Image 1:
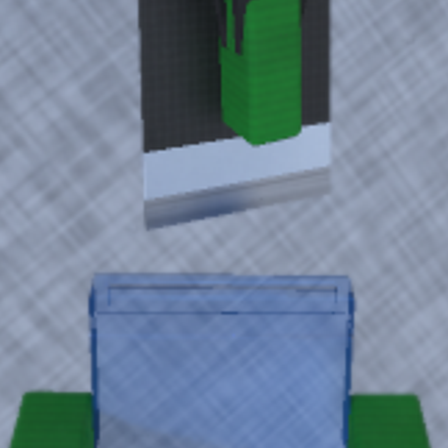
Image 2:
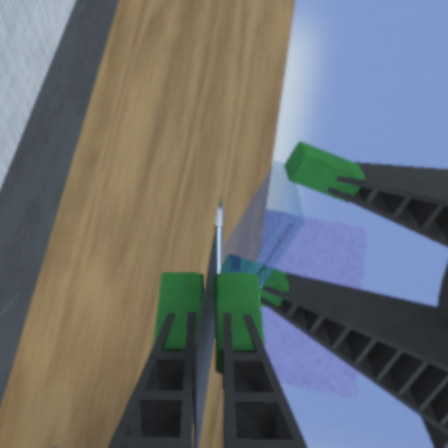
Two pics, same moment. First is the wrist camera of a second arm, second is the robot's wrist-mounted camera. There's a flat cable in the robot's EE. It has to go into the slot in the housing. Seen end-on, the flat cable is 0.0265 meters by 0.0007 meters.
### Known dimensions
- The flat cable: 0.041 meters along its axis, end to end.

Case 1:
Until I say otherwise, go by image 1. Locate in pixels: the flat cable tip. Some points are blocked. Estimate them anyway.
[241, 210]

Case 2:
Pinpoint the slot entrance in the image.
[222, 284]

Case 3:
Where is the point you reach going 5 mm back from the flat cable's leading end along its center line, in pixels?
[240, 173]

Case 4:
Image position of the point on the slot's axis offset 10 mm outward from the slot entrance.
[222, 208]

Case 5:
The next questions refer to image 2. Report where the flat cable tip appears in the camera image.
[220, 248]

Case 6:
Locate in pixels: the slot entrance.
[263, 267]

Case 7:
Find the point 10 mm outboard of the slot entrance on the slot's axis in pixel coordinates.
[267, 298]

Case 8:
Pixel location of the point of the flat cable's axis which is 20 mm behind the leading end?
[210, 313]

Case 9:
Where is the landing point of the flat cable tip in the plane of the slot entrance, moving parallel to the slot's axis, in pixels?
[220, 239]

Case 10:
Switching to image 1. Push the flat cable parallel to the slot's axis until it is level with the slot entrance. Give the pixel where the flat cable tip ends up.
[241, 230]

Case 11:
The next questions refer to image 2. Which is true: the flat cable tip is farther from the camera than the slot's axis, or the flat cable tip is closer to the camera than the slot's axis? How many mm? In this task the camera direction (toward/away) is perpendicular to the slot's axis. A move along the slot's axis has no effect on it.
8.3 mm closer

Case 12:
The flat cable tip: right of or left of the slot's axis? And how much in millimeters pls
9.7 mm left

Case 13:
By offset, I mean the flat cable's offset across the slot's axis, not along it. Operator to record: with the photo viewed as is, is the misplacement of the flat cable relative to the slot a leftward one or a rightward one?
Leftward

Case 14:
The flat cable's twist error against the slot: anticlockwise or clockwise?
The twist error is anticlockwise.

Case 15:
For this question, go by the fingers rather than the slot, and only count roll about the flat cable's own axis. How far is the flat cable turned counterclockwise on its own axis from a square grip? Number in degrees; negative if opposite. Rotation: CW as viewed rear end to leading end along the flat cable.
0

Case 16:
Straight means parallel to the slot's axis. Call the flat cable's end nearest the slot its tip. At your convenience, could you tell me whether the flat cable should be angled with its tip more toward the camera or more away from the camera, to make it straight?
Toward

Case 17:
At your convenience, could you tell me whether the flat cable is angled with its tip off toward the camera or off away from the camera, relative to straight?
Away

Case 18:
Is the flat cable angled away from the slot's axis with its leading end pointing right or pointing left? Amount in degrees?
6° right

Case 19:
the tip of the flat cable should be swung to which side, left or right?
left
